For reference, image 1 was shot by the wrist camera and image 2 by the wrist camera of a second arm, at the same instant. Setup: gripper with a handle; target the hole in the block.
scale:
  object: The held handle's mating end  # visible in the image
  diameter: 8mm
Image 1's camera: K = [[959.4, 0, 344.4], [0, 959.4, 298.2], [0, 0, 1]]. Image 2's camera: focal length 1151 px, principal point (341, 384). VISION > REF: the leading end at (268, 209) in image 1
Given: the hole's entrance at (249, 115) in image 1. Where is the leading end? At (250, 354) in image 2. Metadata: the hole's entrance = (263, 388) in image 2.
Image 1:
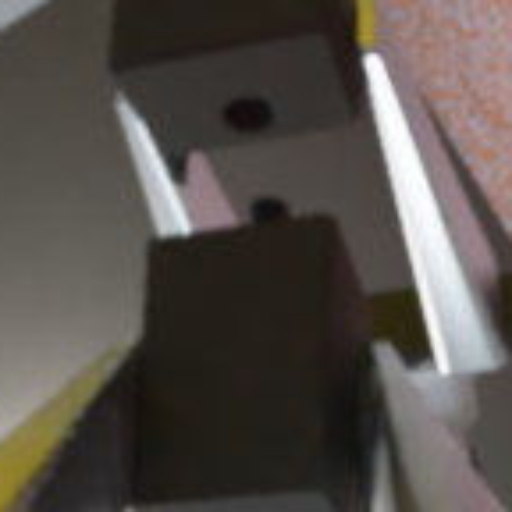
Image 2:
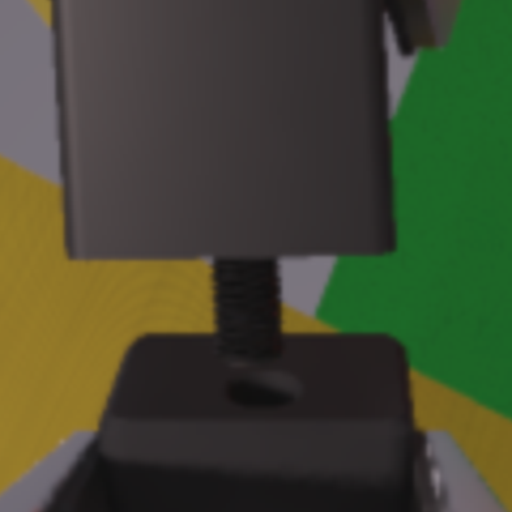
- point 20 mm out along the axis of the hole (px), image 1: (249, 210)
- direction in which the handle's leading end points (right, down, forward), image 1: [0.00, -0.83, 0.55]
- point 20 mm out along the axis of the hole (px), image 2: (257, 241)
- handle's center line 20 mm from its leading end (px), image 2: (240, 178)
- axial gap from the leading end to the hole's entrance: 11 mm
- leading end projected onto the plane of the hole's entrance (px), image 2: (253, 441)
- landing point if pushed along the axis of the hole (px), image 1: (268, 158)
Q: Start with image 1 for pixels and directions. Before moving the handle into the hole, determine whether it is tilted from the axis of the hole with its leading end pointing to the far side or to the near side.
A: far side
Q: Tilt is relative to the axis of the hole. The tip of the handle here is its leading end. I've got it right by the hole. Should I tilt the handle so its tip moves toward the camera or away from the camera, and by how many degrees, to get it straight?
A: Tip toward the camera, 5.3°
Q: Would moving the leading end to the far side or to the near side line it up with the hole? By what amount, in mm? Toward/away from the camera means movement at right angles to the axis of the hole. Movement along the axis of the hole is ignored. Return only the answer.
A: near side, 12 mm
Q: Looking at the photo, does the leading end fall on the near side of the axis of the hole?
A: no
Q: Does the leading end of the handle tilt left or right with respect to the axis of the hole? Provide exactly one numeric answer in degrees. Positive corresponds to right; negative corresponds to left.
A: +2.8
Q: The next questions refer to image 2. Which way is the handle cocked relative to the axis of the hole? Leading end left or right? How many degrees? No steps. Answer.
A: right, 0.7°
